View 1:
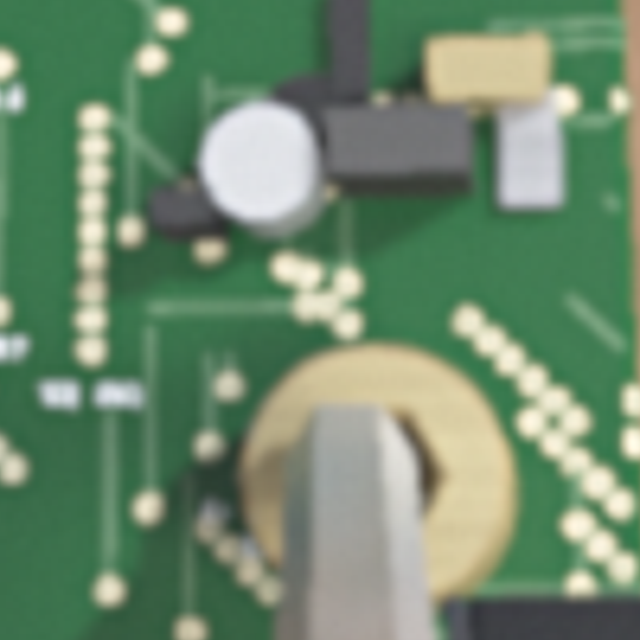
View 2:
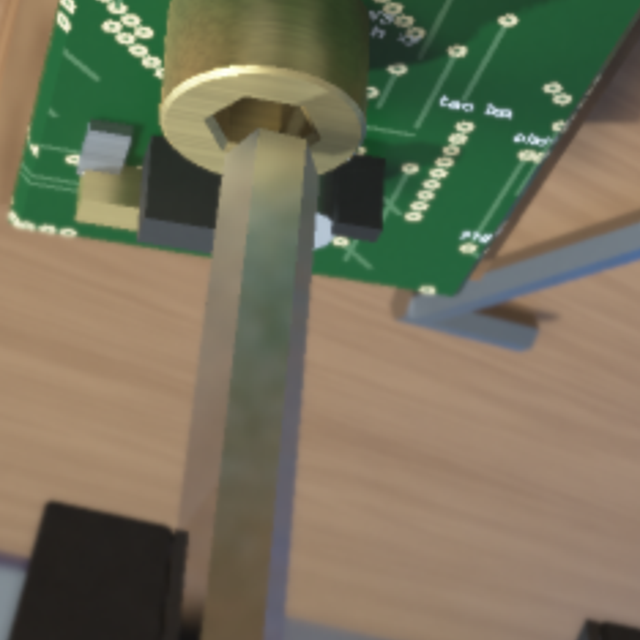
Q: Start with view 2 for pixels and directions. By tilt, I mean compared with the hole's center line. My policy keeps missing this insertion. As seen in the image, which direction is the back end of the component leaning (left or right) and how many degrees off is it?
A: Left, 2 degrees

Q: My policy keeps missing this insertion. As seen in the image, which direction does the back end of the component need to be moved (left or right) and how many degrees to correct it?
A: Right, 2 degrees

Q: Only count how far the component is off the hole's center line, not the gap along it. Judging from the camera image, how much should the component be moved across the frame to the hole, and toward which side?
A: 1 mm toward the left

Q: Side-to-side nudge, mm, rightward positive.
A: -1 mm

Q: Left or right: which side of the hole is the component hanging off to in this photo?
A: right

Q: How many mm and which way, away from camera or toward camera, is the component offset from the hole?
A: 1 mm away from the camera.

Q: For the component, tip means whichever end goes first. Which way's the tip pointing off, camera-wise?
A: Away from the camera.

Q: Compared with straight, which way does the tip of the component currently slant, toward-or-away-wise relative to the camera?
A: Away from the camera
